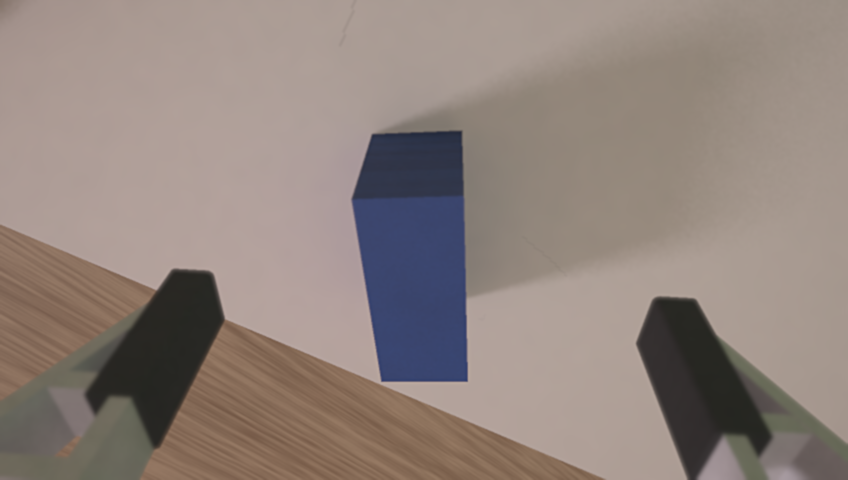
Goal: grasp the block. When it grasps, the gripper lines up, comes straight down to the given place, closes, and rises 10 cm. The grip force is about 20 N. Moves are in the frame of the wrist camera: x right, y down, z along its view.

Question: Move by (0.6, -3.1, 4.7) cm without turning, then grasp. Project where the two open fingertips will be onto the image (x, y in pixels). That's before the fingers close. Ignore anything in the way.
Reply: (314, 155) and (587, 169)

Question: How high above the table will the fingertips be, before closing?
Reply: 0.8 cm

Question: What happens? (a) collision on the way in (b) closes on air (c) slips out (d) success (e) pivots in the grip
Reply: d

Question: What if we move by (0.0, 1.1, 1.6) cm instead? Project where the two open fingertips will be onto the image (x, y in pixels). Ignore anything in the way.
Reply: (251, 342) and (608, 364)
